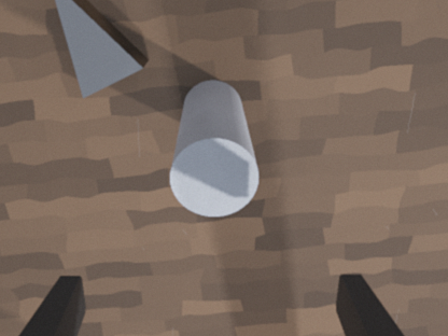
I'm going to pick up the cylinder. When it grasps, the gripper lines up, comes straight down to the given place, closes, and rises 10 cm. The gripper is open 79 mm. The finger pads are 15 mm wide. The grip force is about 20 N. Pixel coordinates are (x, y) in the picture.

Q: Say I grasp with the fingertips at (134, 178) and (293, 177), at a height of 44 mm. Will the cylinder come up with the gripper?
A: No.
